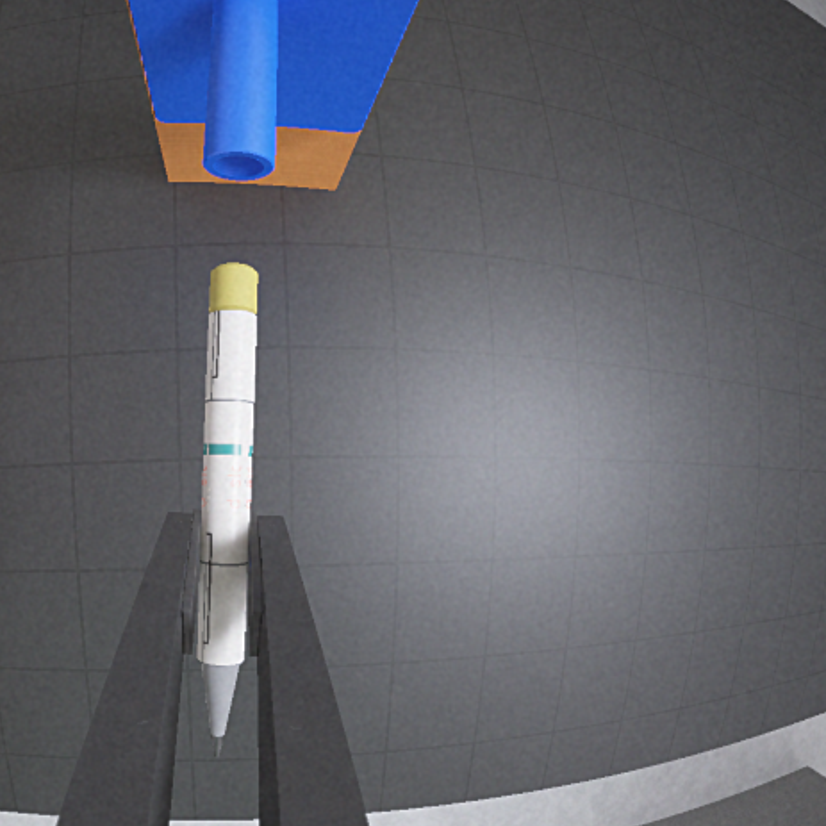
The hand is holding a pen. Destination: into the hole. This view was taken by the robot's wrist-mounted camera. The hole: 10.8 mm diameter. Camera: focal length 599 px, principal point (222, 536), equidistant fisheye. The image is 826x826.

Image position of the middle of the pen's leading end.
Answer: (234, 269)
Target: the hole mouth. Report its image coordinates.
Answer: (238, 166)
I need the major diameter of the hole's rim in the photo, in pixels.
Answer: 50 px
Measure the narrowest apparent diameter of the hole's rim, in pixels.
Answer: 21 px
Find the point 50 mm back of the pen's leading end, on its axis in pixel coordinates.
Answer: (225, 511)
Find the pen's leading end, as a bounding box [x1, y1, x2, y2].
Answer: [215, 263, 252, 275]
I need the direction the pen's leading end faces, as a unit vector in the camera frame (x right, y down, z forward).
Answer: [0.04, -0.99, -0.10]
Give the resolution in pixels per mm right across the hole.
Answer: 4.7
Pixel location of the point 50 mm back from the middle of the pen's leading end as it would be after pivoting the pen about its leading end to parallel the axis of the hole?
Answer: (223, 510)
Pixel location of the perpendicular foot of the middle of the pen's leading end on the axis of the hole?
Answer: (234, 269)
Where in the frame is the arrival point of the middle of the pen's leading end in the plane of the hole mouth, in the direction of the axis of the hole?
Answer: (238, 167)
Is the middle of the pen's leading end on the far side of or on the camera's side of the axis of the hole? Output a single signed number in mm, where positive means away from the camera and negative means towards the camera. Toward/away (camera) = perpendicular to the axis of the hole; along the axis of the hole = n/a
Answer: 0
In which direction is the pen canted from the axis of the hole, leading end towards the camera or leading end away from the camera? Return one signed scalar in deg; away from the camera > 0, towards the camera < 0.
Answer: 3
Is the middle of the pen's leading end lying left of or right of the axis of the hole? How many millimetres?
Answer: 0 mm
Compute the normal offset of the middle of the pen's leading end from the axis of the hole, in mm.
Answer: 0 mm
